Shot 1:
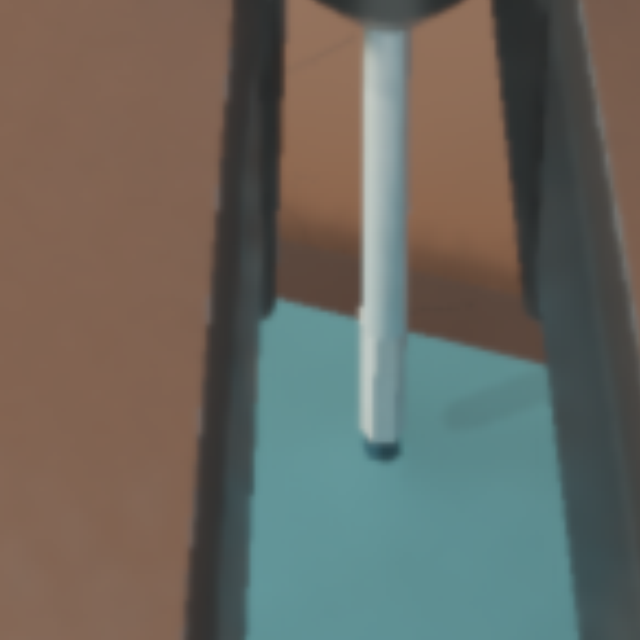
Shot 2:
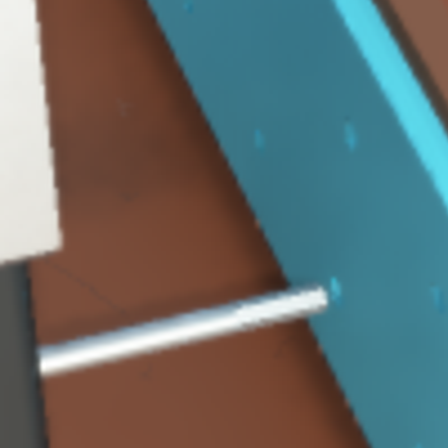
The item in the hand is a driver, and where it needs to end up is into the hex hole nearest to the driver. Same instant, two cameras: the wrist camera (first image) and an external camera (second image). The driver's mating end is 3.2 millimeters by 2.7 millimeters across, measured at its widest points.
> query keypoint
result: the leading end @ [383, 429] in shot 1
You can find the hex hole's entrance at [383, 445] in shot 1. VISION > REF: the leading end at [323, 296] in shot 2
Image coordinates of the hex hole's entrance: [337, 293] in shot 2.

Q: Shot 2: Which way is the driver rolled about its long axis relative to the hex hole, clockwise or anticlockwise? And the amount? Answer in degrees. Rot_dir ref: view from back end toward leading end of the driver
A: Hard to tell from this view: probably between 1° anticlockwise and 29° anticlockwise. I'd look again from closer, or from another side.
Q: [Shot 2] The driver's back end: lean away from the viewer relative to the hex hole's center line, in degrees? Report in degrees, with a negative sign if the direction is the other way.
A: 0
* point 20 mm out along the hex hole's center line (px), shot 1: [385, 230]
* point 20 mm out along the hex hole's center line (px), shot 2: [157, 335]
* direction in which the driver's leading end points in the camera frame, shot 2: [0.92, -0.21, 0.33]
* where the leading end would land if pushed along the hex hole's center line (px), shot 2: [337, 293]
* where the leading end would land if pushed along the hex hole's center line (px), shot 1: [383, 445]
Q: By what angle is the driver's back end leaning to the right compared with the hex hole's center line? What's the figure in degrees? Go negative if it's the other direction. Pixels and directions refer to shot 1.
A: 0
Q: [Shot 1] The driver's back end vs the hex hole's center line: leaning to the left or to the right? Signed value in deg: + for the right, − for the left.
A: 0
